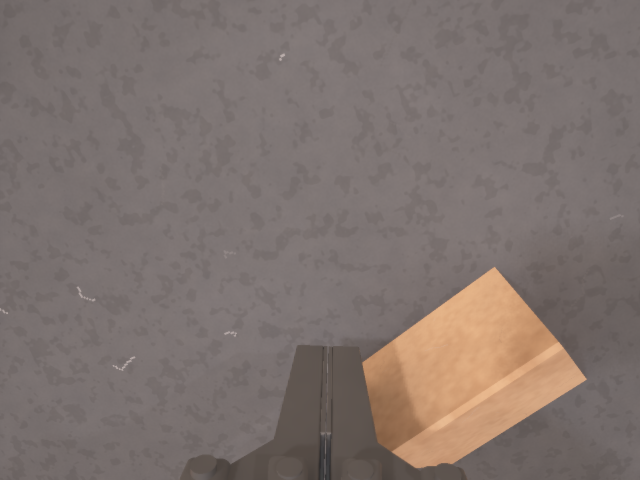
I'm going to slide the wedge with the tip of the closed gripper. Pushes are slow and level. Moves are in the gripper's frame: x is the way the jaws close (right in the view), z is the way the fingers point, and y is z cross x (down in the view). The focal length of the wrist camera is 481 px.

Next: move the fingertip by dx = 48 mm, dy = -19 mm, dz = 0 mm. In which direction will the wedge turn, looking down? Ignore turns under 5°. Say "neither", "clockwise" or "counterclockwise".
clockwise
